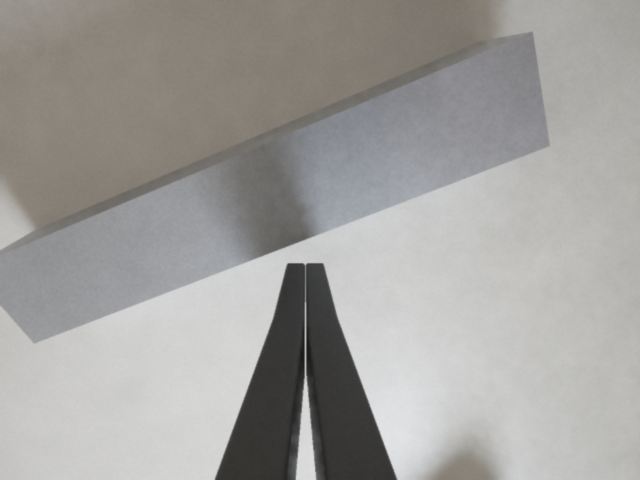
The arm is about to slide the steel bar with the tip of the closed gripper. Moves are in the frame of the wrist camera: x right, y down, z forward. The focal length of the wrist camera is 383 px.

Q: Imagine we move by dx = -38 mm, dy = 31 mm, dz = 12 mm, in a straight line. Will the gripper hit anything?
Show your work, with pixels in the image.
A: Path of the gripper's tip: (305, 289) to (193, 377)
Height above the table: 16 mm to 16 mm
Nothing is in the way.
Answer: No
